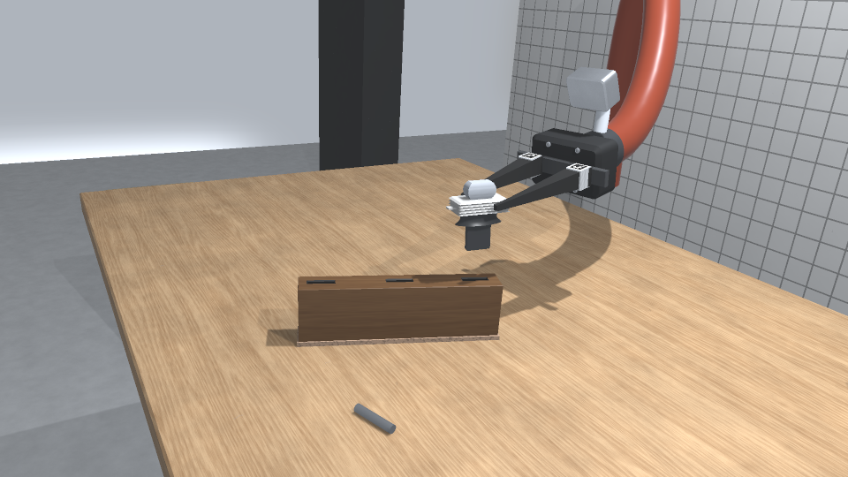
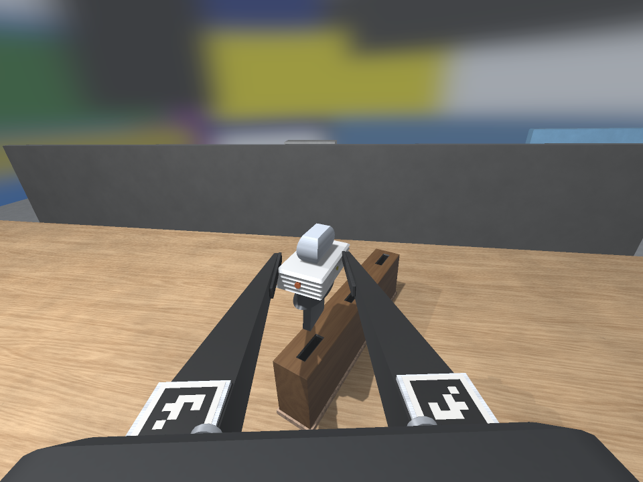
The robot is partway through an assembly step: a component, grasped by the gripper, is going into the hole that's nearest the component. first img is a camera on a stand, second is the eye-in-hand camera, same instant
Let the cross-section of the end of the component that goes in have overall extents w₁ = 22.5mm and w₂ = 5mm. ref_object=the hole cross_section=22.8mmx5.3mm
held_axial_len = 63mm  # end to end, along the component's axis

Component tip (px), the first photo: [477, 248]
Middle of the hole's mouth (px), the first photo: [474, 279]
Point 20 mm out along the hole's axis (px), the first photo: [476, 258]
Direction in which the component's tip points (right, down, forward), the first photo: [-0.01, 0.95, 0.33]
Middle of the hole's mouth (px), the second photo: [310, 347]
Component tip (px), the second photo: [313, 319]
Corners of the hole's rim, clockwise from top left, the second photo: [316, 335], [322, 337], [304, 360], [297, 356]
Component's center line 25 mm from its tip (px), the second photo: [315, 287]
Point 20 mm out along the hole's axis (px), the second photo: [309, 324]
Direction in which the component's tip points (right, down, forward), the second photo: [-0.03, 0.90, 0.43]
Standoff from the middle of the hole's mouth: 27.7 mm
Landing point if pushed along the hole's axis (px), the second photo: [315, 350]
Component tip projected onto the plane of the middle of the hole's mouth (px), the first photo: [474, 276]

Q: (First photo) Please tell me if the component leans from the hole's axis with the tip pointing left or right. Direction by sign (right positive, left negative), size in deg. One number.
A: 3

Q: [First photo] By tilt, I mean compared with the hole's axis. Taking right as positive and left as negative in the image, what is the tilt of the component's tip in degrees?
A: 3°

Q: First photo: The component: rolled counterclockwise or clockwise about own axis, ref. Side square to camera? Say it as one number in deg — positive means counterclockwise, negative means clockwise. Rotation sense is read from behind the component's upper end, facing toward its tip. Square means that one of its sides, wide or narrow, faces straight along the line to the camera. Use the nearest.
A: 24

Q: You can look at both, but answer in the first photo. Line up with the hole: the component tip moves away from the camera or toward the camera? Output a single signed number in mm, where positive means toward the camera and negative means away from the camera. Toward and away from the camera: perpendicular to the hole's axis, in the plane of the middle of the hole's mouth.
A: 4.6

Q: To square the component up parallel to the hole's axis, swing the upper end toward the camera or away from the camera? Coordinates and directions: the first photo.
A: Toward

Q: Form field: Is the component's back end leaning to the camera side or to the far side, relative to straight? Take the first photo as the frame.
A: The back end leans 2° to the far side.

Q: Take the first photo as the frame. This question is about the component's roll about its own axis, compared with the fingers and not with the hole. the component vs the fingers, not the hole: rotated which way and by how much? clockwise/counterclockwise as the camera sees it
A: clockwise, 24°

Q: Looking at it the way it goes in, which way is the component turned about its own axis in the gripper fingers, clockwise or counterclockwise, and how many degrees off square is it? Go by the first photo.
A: 24° clockwise

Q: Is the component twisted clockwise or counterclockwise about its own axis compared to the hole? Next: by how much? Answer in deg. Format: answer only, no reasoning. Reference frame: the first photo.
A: 10° counterclockwise

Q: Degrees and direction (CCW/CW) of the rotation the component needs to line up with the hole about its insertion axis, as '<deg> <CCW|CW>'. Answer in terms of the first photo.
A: 10 CW
